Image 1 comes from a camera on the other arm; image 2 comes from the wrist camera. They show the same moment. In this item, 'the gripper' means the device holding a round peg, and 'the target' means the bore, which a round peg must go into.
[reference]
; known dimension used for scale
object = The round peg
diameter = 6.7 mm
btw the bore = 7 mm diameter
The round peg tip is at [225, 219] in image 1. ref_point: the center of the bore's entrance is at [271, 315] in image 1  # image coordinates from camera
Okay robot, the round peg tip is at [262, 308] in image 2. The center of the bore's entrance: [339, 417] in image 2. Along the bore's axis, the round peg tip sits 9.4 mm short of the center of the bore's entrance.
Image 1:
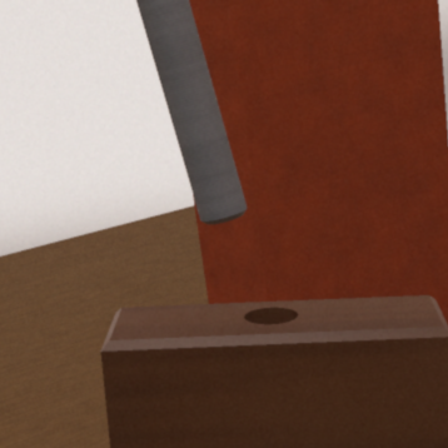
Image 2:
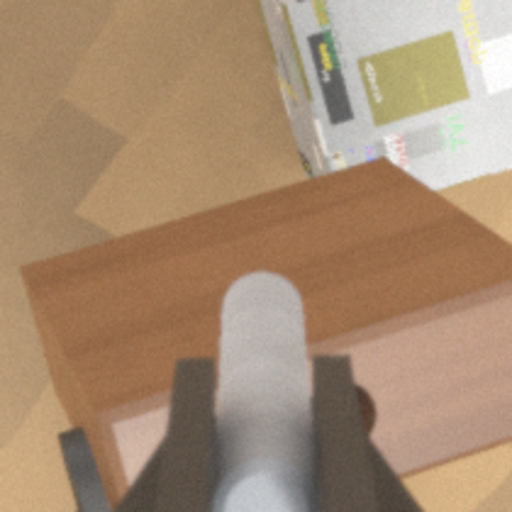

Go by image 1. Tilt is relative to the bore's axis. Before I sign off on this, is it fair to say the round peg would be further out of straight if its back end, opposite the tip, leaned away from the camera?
Yes
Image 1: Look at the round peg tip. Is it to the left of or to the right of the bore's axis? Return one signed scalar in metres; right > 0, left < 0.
-0.0055
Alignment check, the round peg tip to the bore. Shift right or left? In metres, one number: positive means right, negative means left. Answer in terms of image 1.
0.0055
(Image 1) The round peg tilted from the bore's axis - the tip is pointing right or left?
Right
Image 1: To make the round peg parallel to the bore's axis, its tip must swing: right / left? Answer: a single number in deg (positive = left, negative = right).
13
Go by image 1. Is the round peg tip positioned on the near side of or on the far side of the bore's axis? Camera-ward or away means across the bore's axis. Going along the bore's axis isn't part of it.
Far side
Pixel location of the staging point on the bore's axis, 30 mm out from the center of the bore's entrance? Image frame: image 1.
[260, 79]
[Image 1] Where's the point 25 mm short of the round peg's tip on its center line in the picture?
[173, 38]
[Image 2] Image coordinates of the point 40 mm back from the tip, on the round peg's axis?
[265, 473]
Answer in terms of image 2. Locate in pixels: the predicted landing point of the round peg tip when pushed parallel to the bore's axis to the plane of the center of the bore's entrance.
[237, 280]
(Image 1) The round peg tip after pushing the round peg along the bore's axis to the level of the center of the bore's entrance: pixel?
[228, 283]
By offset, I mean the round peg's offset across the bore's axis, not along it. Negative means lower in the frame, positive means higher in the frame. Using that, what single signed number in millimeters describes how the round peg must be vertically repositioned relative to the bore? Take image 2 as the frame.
-13.5 mm
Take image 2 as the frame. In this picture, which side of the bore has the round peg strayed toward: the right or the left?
It has strayed toward the left.
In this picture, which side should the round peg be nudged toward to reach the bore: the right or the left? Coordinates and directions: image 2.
It should be nudged toward the right.
